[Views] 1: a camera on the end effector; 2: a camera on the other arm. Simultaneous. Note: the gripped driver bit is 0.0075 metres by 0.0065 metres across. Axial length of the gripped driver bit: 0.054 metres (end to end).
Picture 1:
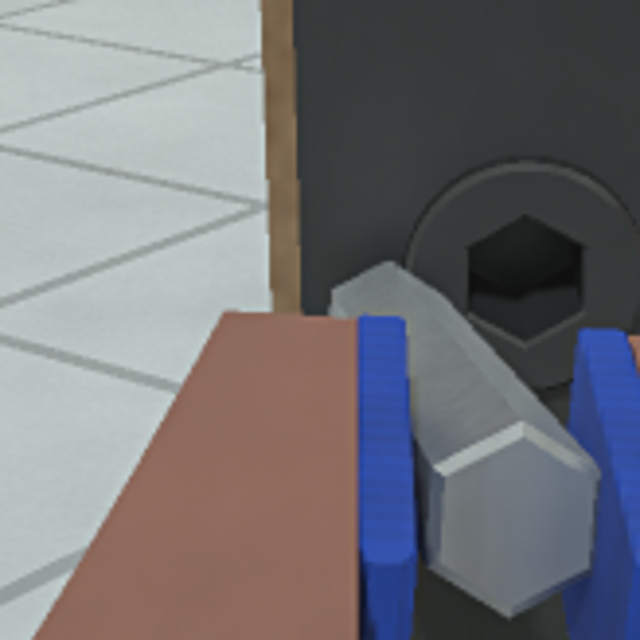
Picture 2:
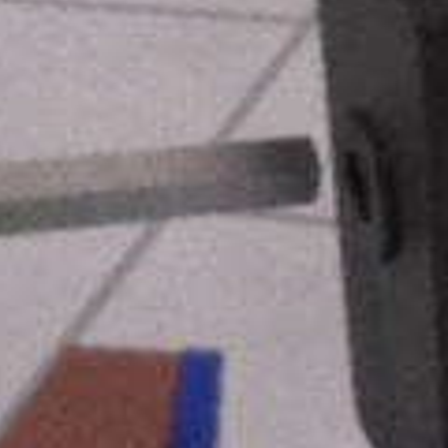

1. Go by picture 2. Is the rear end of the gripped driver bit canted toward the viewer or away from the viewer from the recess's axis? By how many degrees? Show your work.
If it were straight, the gripped driver bit would be seen about 76° from end-on
It's seen about 66° from end-on
Its rear end leans 76 - 66 = 10° toward the viewer, so its tip points away from the viewer
Answer: toward, 10°
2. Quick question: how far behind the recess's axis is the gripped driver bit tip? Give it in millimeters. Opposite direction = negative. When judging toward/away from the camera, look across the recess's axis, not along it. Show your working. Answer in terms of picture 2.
Picture 2: tip at [308, 169], recess at [356, 188]
Picture 1: tip at [384, 323], recess at [526, 282]
Let g be the gap along the axis, d the offset away from picture 2's camera, and s the offset downward in picture 2
s ≈ -2.8 mm
In picture 2 it looks 4.0 mm out along the axis: 0.97 g + 0.26 d = 4.0
In picture 1 it looks -8.6 mm across the axis (right is positive): -0.94 d + 0.33 s = -8.6
Solving: g = 1.9 mm, d = 8.2 mm
Answer: 8.2
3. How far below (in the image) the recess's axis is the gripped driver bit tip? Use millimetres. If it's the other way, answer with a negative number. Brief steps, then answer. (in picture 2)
Tip at [308, 169], recess at [356, 188]
Gap along the axis ≈ 2.0 mm
Pushed straight in, it lands at [328, 164]
Its miss has a component of 30.0 px toward the top of the picture
Scale that way ≈ 10.74 px/mm
Offset = 30.0 / 10.74 = 2.8 mm
Answer: -2.8
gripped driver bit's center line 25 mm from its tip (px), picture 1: [431, 393]
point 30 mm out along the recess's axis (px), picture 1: [565, 481]
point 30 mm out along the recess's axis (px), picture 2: [40, 266]
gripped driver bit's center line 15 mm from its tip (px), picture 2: [161, 183]
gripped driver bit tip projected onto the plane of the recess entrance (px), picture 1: [384, 311]
